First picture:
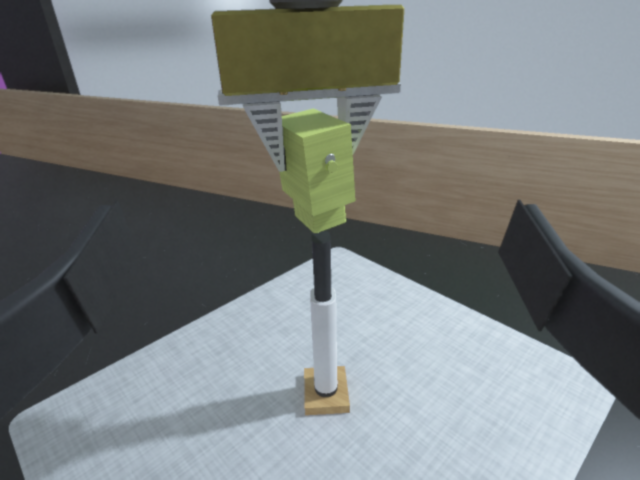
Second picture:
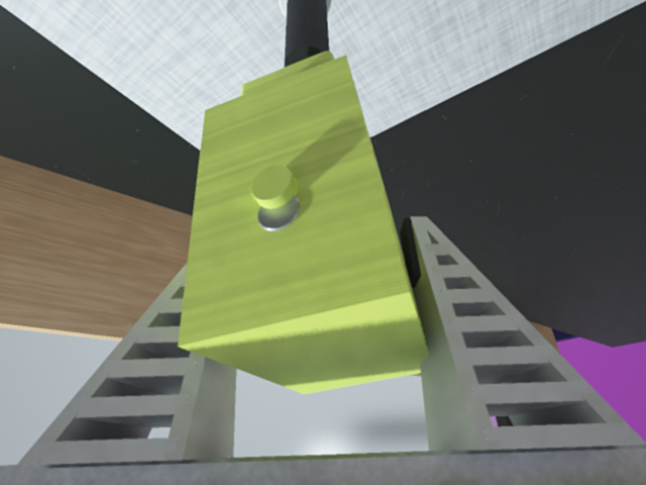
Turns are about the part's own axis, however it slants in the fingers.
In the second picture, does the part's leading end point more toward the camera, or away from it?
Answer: away
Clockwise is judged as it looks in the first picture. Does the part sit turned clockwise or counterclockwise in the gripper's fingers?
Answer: counterclockwise
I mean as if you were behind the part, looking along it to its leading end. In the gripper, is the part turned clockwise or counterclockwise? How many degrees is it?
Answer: counterclockwise, 17°
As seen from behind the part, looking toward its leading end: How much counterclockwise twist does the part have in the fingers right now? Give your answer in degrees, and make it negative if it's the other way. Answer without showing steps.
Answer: 17
